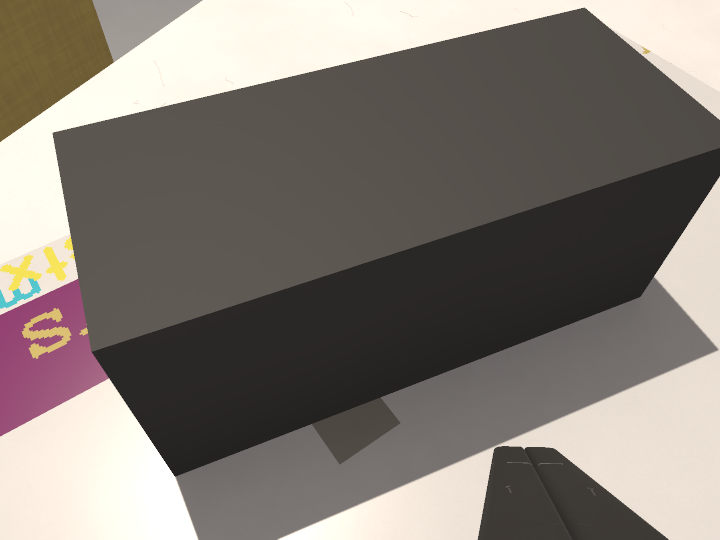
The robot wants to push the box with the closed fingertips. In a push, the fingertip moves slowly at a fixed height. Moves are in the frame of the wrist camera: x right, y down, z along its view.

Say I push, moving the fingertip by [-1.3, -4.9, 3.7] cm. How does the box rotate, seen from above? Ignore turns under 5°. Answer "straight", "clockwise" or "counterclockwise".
counterclockwise

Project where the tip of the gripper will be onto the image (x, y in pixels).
[443, 244]

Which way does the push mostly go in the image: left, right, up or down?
up
